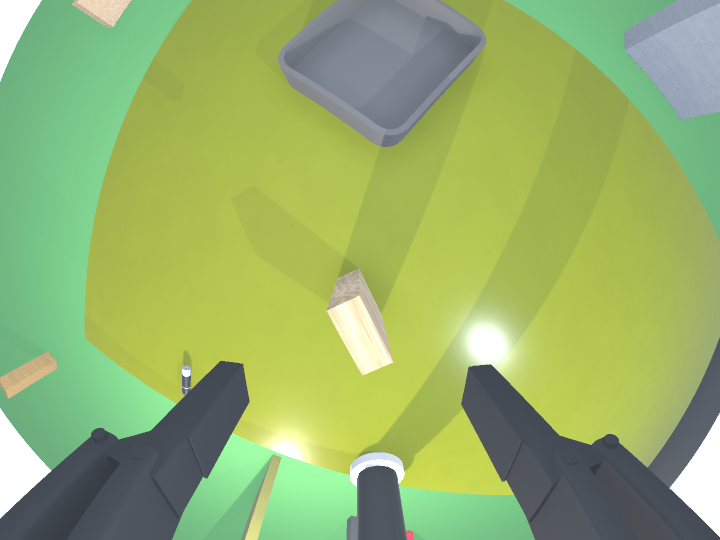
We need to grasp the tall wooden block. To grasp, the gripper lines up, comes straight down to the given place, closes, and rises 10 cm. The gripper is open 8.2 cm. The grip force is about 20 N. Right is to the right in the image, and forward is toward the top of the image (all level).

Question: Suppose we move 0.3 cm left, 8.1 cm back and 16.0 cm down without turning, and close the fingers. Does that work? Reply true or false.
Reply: false
